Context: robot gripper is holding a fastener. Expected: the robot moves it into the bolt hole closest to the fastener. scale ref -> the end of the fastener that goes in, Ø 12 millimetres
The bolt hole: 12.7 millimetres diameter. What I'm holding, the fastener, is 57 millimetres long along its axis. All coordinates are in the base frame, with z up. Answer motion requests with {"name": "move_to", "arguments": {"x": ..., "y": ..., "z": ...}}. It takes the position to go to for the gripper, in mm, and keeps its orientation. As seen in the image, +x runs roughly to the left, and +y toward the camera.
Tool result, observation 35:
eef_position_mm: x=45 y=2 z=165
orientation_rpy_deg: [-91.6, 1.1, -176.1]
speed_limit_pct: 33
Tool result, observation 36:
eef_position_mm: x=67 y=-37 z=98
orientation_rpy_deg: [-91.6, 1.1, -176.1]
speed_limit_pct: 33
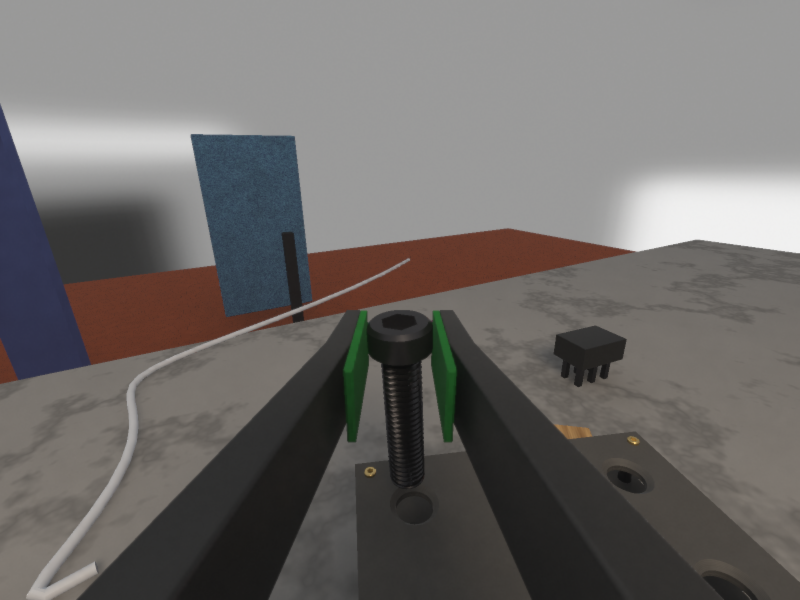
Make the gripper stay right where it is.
{"name": "move_to", "arguments": {"x": 67, "y": -37, "z": 98}}
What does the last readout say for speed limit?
33%
